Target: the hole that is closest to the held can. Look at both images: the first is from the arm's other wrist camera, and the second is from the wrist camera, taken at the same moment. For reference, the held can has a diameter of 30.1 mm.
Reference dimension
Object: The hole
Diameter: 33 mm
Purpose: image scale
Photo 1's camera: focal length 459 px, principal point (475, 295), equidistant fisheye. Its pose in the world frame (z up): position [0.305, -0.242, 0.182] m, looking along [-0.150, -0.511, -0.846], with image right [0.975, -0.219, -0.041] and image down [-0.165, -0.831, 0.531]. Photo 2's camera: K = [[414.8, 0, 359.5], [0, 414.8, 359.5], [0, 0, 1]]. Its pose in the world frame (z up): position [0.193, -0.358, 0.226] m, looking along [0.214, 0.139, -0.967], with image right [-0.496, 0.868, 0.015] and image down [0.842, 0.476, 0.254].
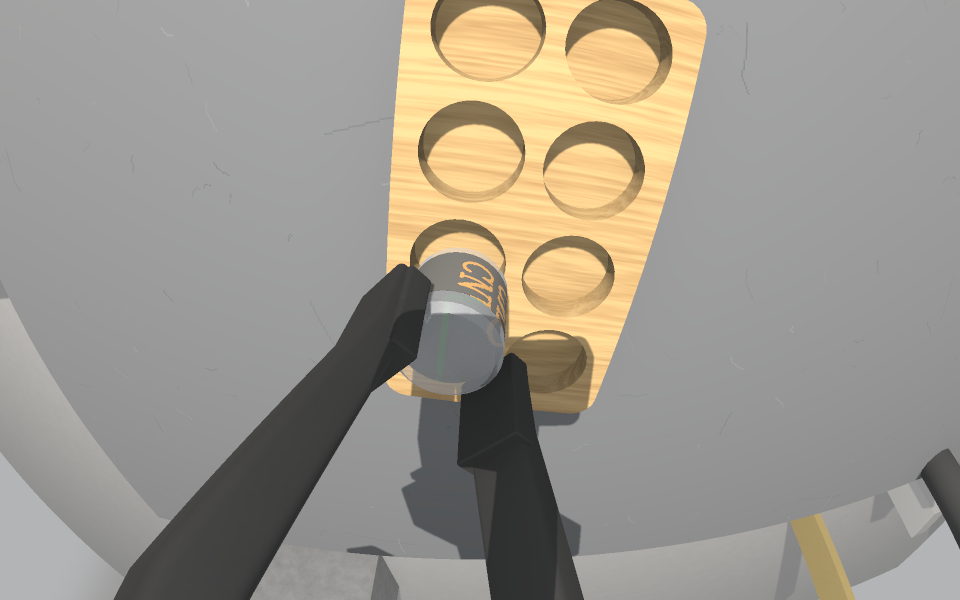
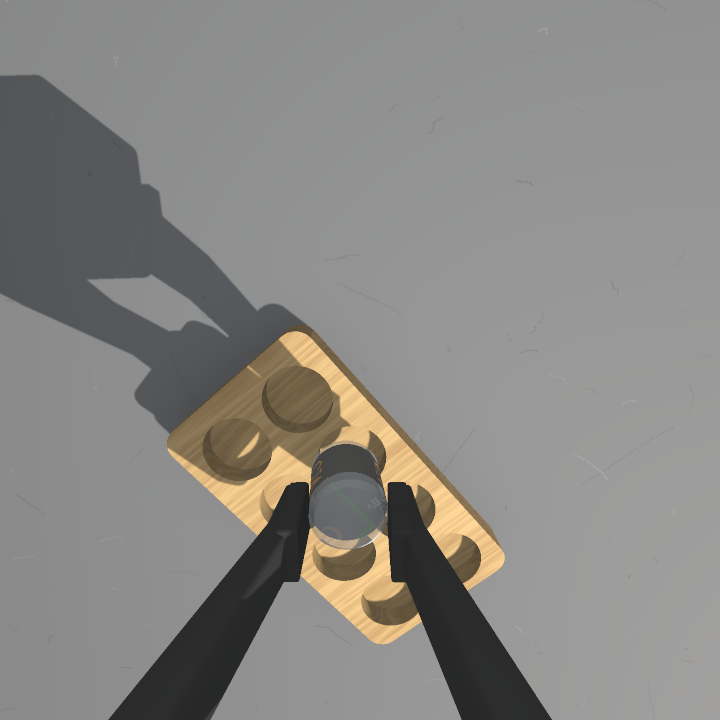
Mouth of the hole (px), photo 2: (352, 457)
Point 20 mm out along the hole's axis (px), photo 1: (452, 295)
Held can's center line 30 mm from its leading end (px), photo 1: (447, 341)
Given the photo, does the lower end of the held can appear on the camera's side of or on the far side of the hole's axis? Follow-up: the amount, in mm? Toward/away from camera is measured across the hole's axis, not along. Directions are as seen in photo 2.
0 mm
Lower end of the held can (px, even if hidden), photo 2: (344, 468)
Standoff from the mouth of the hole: 11 mm
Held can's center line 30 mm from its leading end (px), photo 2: (348, 508)
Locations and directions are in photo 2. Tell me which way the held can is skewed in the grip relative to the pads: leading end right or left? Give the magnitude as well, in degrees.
Left, 6°
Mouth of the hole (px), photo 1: (457, 263)
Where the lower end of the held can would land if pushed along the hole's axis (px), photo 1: (463, 271)
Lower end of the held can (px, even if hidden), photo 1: (460, 288)
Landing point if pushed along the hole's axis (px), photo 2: (345, 457)
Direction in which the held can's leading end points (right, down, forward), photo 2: [-0.08, -0.25, 0.96]
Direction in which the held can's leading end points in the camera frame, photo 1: [0.09, -0.49, 0.87]
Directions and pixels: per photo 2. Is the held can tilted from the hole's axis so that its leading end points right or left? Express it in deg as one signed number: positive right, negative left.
-4
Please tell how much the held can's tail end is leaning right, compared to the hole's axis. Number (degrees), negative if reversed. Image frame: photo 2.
+4
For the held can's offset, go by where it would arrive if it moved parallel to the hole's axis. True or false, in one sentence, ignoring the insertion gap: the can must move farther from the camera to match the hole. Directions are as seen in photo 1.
False, it must not move farther from the camera.
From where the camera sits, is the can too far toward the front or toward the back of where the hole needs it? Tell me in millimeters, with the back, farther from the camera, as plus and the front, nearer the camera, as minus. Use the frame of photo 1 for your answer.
+2 mm
